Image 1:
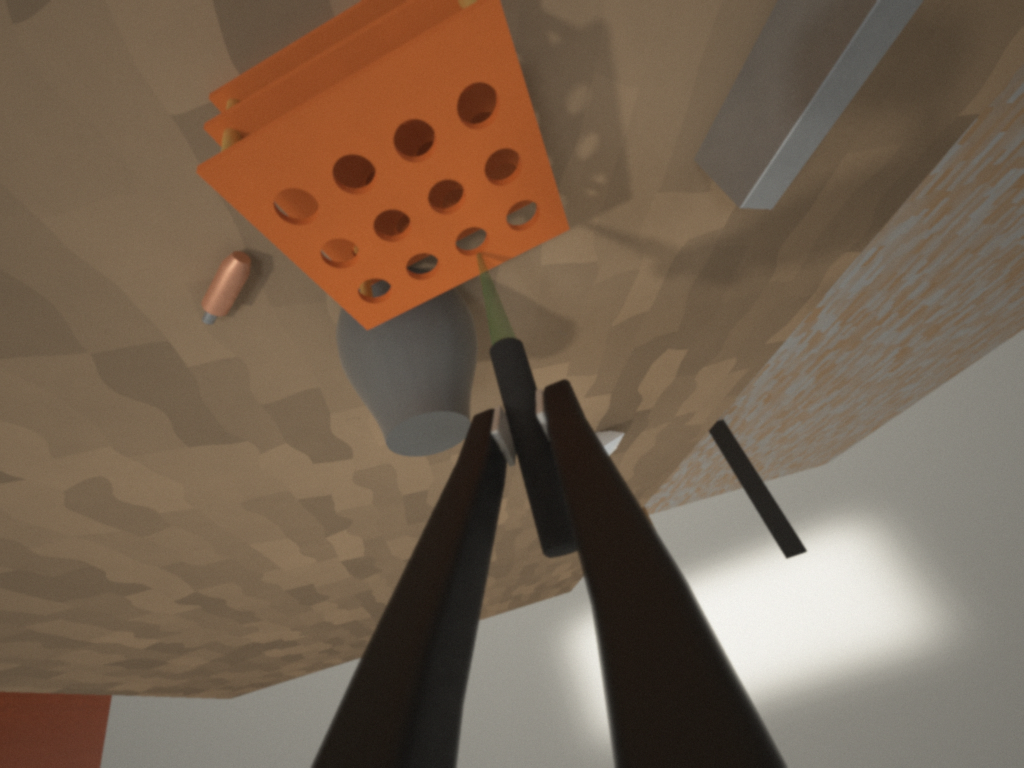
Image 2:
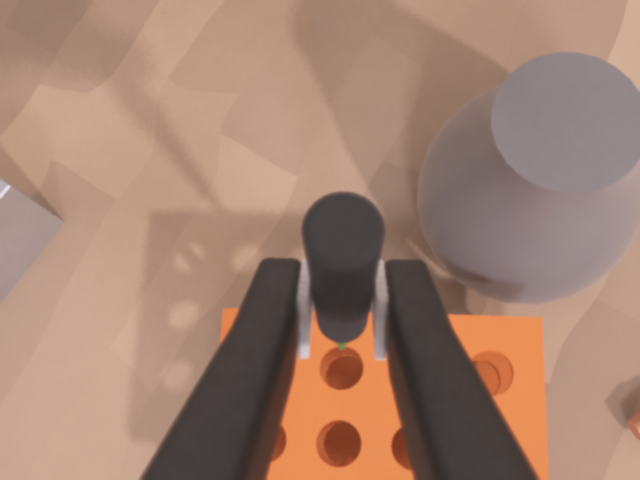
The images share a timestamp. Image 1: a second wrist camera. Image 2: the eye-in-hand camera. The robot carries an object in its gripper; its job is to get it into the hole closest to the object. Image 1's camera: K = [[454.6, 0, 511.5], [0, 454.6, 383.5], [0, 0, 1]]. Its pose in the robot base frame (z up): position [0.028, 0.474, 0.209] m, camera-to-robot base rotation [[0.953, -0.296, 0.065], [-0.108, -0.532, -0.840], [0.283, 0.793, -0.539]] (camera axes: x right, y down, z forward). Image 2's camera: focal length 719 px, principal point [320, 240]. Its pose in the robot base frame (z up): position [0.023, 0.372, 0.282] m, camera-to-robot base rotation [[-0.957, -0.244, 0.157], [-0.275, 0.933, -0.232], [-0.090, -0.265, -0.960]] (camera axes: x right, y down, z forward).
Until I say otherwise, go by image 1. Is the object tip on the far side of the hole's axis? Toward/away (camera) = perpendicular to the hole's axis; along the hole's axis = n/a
Yes
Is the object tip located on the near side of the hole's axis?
No
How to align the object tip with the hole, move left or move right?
Left
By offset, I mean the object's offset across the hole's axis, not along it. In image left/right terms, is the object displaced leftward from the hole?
No
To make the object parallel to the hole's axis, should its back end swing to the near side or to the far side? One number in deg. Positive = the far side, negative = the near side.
-2
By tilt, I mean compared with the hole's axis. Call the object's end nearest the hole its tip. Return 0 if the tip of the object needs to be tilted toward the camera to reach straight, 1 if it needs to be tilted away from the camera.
1
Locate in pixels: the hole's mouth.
[472, 241]
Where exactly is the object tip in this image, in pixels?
[478, 254]
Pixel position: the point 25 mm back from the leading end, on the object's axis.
[492, 300]
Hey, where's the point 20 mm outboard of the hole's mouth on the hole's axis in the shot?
[485, 276]
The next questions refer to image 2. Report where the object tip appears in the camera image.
[341, 347]
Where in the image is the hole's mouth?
[341, 367]
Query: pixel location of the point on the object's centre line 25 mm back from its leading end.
[342, 333]
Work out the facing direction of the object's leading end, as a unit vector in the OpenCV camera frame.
[0.03, 0.29, 0.96]
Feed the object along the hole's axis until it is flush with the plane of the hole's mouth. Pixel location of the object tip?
[342, 347]
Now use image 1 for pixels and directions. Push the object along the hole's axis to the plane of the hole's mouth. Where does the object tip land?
[477, 252]
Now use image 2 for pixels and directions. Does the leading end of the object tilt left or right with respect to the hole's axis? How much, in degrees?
Left, 4 degrees
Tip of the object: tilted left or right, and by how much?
Left by 4°
